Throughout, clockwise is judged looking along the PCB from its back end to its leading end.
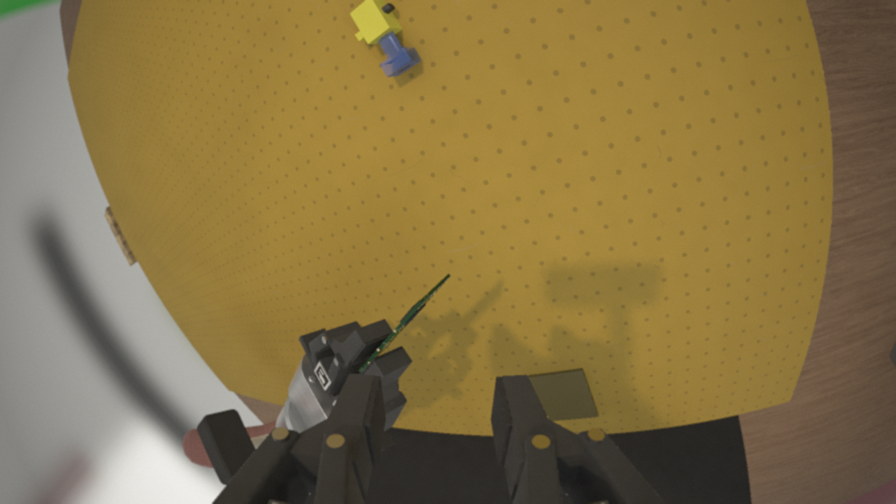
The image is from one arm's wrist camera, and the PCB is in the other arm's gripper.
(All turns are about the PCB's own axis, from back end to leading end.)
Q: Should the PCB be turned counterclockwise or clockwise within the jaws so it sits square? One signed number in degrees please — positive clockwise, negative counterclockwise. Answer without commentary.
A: -17
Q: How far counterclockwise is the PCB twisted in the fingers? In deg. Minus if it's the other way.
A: -17
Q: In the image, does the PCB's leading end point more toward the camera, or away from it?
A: Toward
